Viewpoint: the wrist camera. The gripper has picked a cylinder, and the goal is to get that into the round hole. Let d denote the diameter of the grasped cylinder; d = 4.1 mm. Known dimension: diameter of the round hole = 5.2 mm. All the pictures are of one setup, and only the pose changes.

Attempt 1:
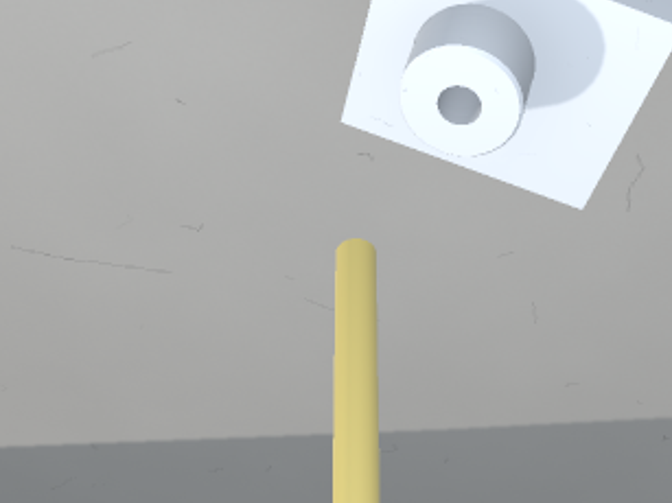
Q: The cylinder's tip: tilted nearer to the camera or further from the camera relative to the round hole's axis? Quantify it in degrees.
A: 3° further

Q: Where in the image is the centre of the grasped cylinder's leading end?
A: (356, 253)

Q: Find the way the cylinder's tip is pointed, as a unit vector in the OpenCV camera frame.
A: [0.00, -0.85, 0.52]

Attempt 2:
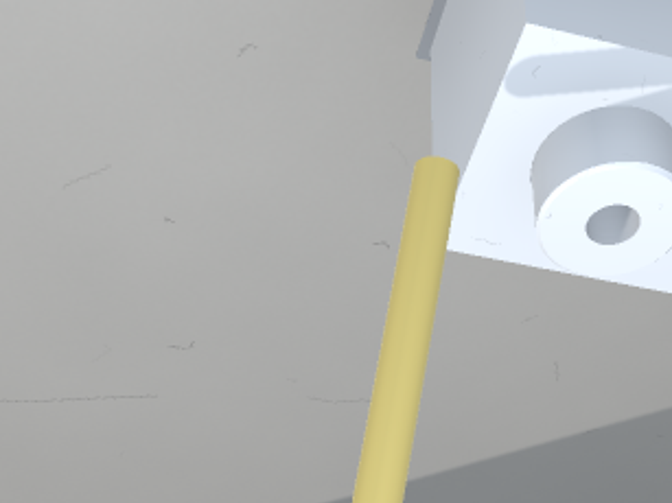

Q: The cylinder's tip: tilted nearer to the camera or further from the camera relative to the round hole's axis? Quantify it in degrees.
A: 14° nearer

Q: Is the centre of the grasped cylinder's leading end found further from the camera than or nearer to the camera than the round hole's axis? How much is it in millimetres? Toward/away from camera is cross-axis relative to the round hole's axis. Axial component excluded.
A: 10.3 mm nearer

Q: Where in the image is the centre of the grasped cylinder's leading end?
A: (436, 170)

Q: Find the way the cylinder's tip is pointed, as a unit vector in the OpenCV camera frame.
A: [0.18, -0.95, 0.25]

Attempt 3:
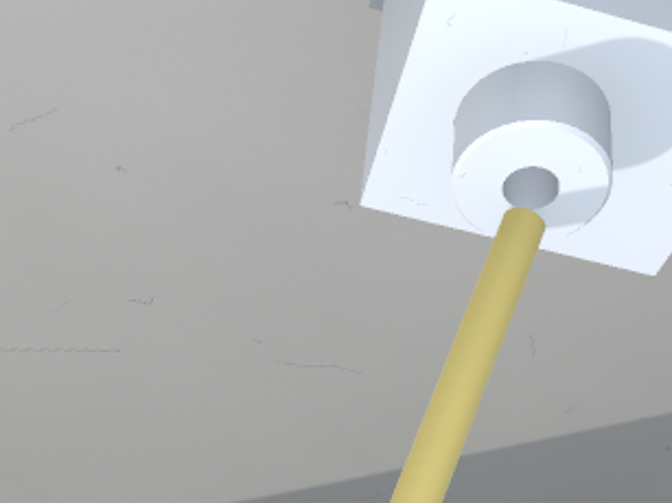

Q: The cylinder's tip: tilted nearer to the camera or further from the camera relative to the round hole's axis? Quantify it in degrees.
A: 6° nearer

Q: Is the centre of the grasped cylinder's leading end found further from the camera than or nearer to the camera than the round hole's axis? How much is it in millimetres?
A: 3.4 mm further

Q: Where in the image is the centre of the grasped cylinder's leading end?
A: (524, 222)

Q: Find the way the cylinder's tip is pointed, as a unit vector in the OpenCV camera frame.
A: [0.36, -0.88, 0.32]

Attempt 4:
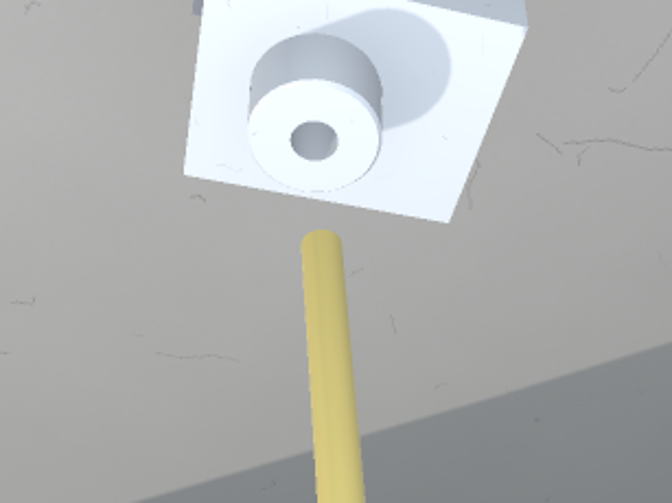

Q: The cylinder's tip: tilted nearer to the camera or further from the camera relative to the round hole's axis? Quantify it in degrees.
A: 1° nearer

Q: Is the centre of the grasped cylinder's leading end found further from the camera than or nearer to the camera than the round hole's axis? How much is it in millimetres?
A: 0.6 mm further

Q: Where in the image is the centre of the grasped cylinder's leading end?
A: (321, 244)

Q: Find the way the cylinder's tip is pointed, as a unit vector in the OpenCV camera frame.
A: [-0.07, -0.86, 0.50]

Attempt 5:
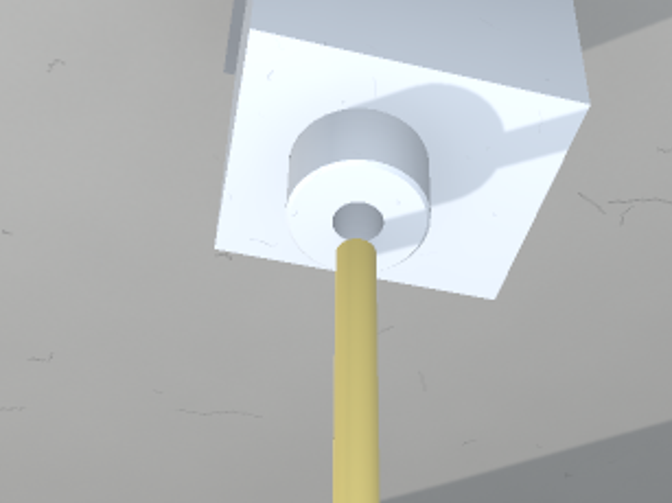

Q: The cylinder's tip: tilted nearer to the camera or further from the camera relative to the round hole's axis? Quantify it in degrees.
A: 1° nearer

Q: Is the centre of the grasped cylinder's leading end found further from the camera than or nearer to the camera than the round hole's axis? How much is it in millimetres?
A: 2.9 mm further

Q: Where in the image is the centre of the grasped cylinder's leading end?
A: (356, 253)

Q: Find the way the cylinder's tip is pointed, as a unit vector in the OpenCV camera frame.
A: [0.00, -0.85, 0.52]

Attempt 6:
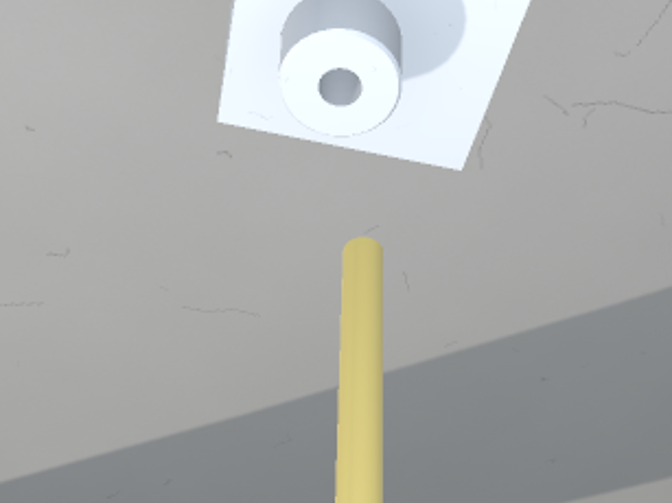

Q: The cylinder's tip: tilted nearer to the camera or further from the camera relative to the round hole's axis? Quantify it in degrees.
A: 0°

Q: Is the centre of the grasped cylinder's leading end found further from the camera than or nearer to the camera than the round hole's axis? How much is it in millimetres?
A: 2.3 mm nearer

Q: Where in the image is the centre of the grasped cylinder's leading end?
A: (363, 252)

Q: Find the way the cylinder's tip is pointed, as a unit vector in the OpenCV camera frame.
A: [0.02, -0.86, 0.51]

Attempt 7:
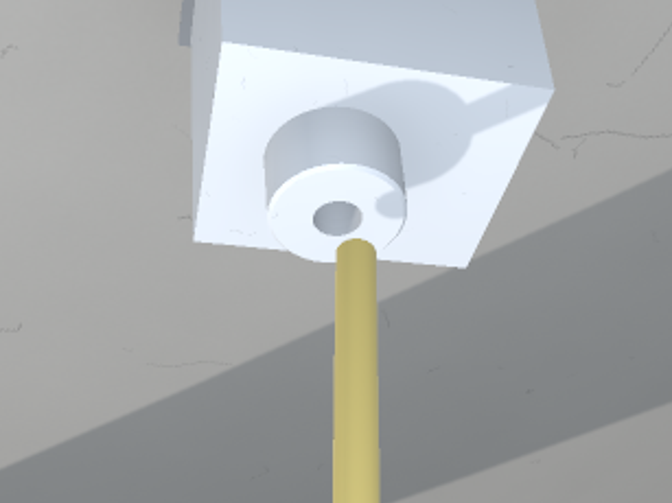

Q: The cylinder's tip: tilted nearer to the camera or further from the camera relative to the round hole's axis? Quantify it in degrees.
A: 6° further

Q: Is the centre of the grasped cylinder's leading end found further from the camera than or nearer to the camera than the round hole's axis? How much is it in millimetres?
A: 0.3 mm further

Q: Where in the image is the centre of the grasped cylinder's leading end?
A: (356, 253)

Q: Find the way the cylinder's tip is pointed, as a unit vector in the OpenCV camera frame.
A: [0.00, -0.85, 0.52]

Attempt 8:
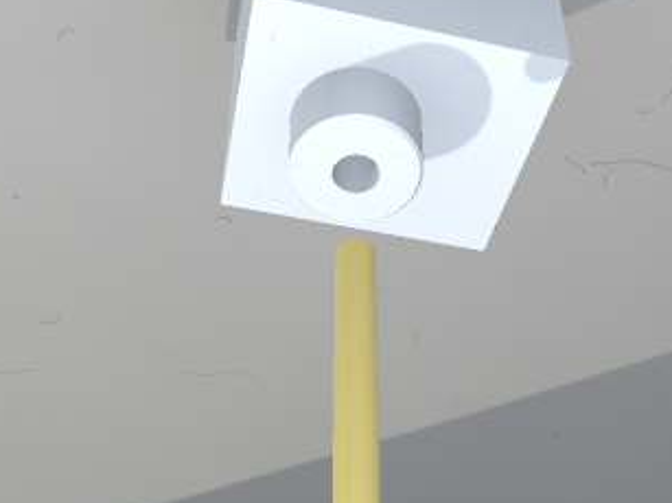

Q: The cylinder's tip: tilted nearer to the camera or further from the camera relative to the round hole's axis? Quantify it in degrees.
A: 0°

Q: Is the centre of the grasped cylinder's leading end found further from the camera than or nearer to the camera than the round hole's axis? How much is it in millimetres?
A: 0.0 mm

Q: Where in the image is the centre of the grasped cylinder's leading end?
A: (356, 253)

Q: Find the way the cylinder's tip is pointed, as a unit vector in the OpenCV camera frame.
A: [0.00, -0.85, 0.52]
